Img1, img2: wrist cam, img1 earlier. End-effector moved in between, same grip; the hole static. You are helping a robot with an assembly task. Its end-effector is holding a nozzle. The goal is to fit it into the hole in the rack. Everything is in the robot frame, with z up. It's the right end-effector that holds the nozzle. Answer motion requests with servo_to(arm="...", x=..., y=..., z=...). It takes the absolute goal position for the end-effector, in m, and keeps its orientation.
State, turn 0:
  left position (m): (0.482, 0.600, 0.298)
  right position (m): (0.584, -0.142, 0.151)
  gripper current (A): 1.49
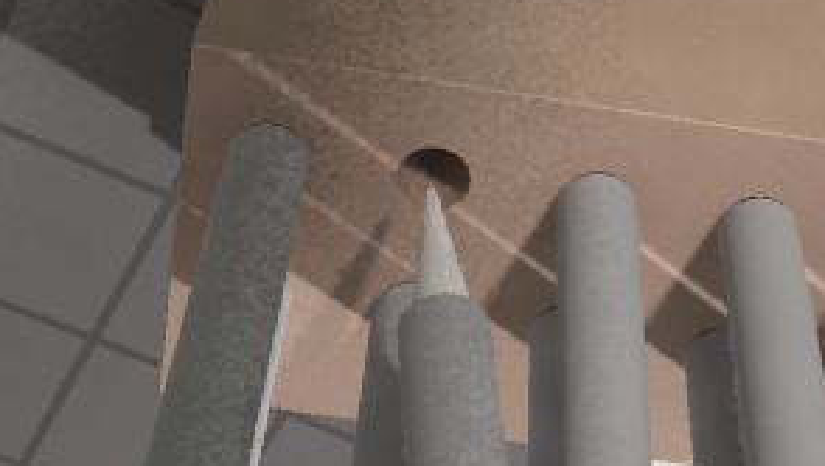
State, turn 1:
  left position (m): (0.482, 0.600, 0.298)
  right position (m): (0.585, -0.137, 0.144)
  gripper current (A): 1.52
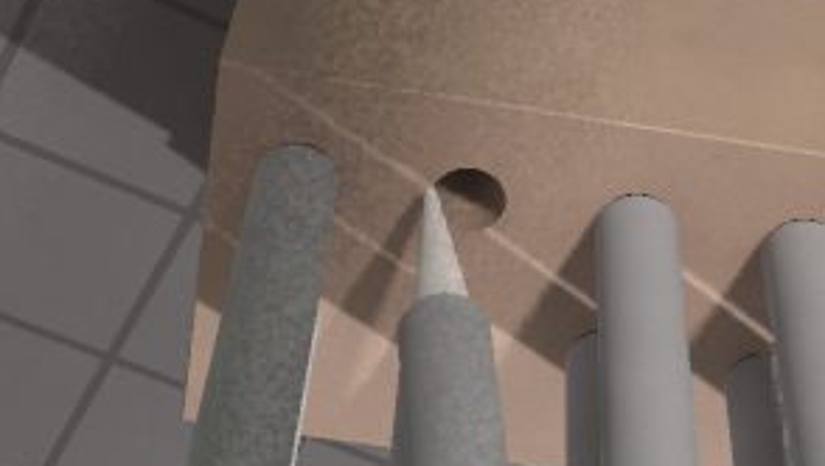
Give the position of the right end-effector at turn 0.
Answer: (0.584, -0.142, 0.151)

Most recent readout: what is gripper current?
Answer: 1.52 A

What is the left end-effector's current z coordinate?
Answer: 0.298 m
